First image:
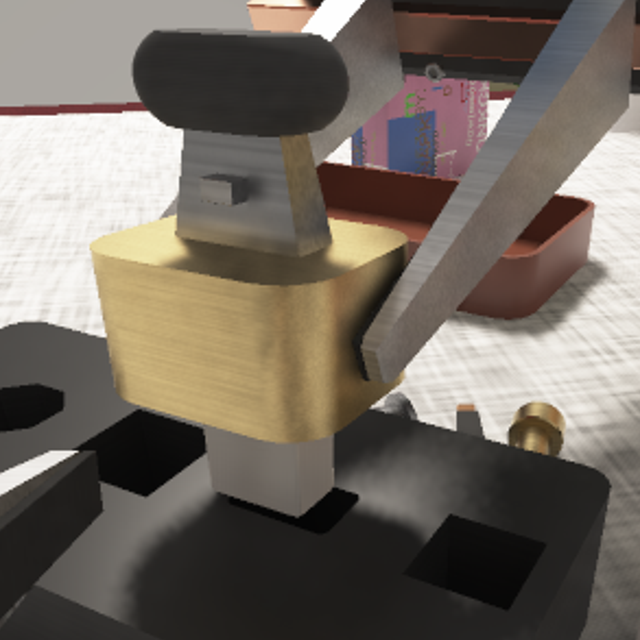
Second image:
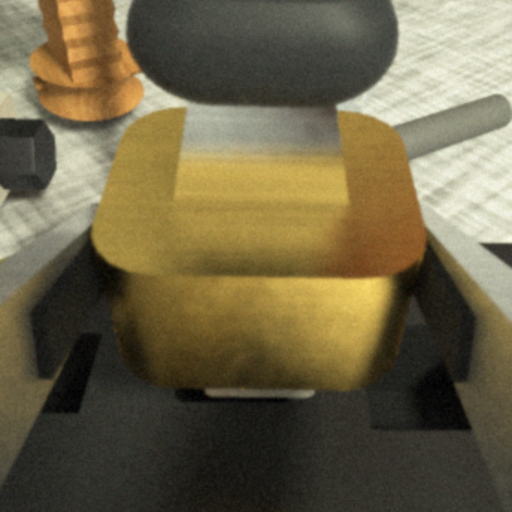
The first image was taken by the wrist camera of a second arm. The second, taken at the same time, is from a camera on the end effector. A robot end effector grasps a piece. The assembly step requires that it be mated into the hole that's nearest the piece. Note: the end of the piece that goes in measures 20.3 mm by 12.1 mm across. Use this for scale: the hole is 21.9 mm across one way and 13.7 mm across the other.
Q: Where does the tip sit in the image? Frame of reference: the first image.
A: [273, 489]
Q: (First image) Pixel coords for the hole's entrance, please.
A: [294, 499]
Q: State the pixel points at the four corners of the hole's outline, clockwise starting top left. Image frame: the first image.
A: [223, 502], [267, 465], [363, 495], [324, 536]
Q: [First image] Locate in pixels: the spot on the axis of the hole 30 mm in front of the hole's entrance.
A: [280, 352]
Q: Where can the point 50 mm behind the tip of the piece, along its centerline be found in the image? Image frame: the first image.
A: [252, 218]
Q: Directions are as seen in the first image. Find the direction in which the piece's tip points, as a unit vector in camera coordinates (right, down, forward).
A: [-0.02, 0.86, 0.51]
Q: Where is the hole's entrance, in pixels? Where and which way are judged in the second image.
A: [235, 371]
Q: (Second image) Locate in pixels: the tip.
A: [260, 370]
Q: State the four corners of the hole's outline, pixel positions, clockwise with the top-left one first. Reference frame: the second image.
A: [183, 343], [292, 344], [293, 402], [174, 401]
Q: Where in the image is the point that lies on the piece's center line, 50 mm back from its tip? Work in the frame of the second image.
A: [262, 160]
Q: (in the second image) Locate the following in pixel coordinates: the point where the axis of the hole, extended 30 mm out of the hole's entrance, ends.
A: [229, 255]
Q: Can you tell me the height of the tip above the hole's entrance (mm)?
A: 0.6 mm
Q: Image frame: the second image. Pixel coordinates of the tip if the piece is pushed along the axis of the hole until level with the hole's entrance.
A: [260, 372]
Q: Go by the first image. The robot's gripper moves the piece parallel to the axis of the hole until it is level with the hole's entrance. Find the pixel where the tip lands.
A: [273, 491]
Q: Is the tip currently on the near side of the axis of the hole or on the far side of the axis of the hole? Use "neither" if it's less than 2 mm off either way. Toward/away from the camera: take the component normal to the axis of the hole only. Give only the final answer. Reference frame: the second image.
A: neither
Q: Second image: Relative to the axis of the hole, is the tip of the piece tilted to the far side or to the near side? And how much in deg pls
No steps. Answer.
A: Far side, 4 degrees
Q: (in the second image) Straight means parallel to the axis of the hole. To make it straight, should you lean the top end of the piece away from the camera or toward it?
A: away
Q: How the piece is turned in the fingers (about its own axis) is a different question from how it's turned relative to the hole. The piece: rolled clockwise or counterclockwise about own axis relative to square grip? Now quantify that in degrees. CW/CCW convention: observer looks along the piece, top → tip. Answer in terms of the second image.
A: 0 degrees
